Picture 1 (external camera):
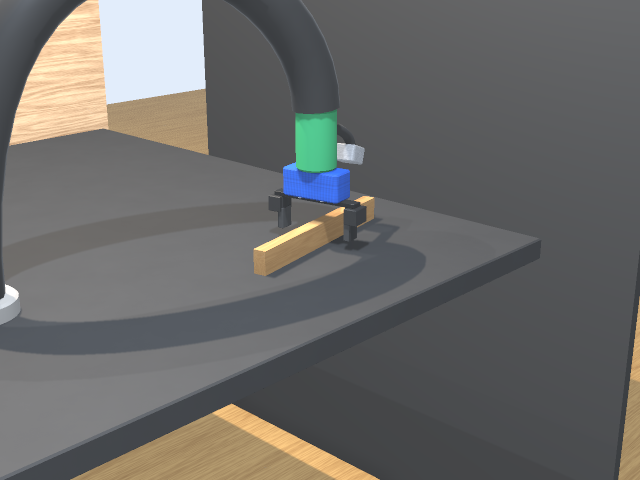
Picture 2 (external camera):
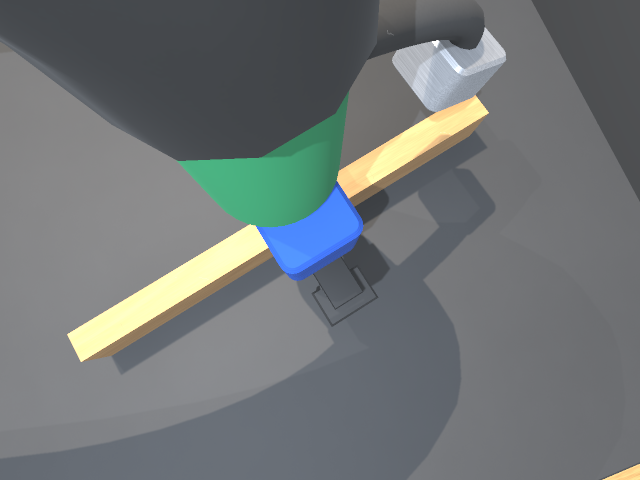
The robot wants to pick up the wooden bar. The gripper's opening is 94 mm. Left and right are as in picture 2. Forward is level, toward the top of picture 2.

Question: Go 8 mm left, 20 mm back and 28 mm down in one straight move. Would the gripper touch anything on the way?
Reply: Yes
